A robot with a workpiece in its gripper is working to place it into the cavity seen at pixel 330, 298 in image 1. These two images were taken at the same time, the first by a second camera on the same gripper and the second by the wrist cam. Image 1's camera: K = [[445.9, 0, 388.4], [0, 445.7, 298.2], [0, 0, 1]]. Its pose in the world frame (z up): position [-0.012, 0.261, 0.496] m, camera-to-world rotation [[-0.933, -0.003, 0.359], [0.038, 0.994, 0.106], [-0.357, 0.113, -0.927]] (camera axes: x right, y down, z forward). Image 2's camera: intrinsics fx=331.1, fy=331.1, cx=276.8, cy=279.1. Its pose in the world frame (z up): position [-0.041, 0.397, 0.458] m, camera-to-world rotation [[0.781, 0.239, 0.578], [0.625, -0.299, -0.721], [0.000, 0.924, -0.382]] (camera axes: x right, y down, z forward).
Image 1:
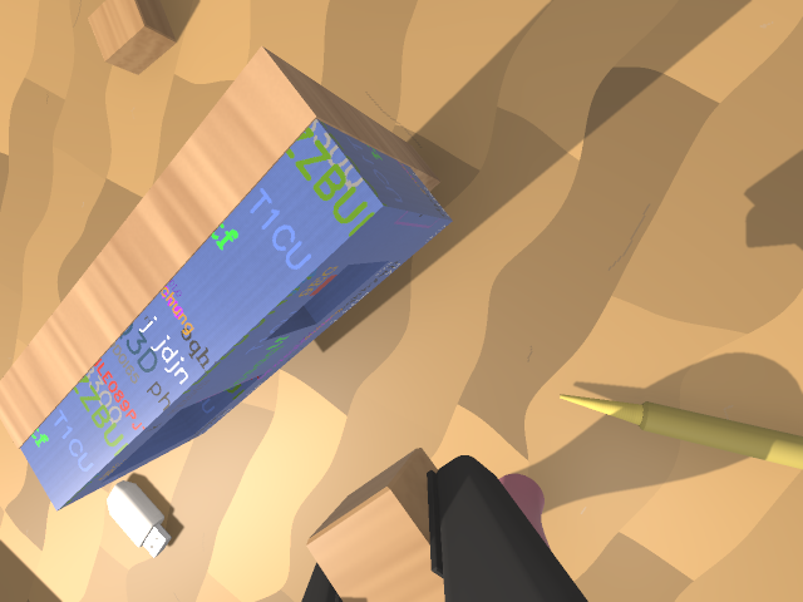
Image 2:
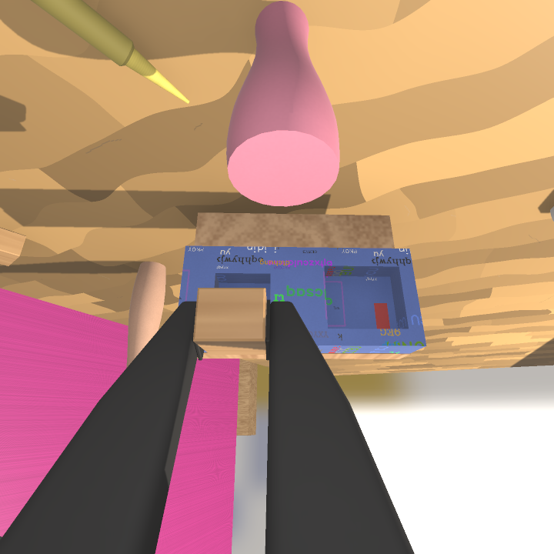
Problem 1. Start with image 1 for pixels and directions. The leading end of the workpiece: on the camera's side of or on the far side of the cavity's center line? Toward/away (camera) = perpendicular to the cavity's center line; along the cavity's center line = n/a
camera's side

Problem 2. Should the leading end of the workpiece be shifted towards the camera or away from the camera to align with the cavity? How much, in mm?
21.0 mm away

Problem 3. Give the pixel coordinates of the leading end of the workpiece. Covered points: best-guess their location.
(364, 491)

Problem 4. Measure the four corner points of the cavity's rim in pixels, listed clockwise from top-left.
(264, 340), (348, 264), (389, 260), (316, 323)

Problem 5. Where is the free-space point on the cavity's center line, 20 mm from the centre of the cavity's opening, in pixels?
(381, 368)

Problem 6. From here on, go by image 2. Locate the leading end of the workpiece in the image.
(239, 332)

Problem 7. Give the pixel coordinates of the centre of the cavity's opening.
(242, 295)

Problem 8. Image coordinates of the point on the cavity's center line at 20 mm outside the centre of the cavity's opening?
(238, 279)

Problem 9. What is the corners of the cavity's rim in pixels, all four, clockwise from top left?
(215, 273), (270, 273), (270, 318), (211, 318)

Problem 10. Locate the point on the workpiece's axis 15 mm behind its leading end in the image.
(234, 322)

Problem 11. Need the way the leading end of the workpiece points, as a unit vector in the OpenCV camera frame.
[0.00, 0.36, 0.93]

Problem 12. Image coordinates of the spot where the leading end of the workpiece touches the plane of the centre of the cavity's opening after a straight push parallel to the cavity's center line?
(246, 351)

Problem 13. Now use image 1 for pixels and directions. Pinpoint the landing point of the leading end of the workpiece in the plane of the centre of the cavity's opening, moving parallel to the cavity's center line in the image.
(249, 324)
